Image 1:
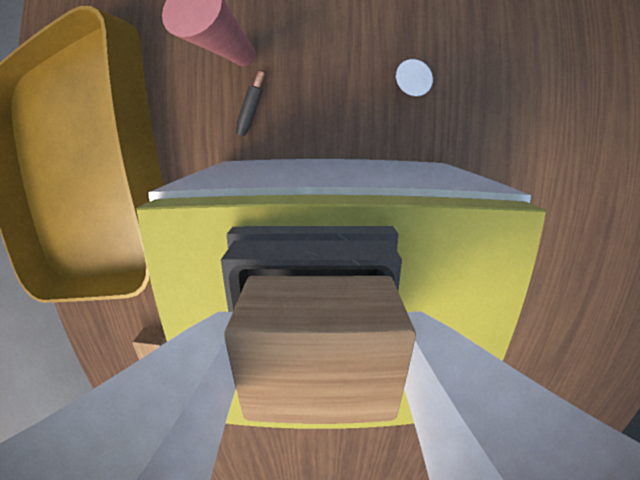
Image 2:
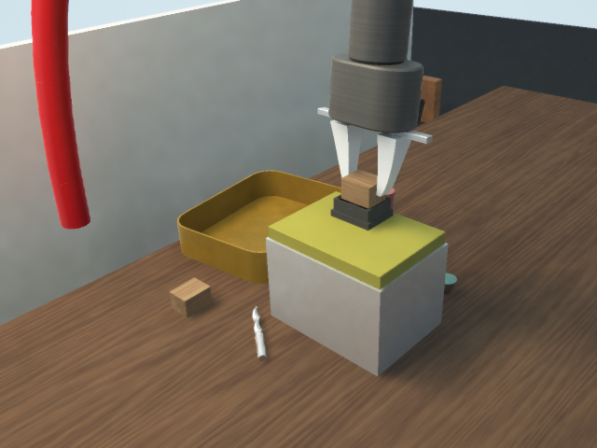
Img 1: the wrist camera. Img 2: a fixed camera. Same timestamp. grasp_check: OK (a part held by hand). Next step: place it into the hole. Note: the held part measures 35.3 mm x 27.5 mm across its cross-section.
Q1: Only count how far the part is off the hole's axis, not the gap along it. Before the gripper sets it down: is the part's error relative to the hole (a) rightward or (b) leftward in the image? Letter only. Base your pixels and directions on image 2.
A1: a

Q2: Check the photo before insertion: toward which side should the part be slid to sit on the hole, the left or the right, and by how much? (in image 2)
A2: The left, 1.7 mm

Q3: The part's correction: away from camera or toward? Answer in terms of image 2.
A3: Away from the camera.

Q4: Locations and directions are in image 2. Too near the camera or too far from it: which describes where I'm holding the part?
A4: Too near the camera.
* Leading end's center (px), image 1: (319,323)
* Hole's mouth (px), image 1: (311,322)
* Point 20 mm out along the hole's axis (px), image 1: (309,377)
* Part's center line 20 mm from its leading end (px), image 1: (319,378)
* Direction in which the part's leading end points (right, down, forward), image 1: [0.00, -0.35, 0.94]
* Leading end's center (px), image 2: (363,198)
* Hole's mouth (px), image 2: (362,198)
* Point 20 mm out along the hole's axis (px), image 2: (362,179)
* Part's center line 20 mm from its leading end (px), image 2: (364,180)
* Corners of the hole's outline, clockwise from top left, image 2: (338,197), (356,188), (385,198), (367,208)
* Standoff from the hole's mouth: 0.1 mm
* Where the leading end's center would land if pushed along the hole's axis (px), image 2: (363,198)
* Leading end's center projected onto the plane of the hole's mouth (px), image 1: (319,323)

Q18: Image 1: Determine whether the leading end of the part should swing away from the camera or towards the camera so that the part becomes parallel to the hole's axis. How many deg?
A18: 0 deg
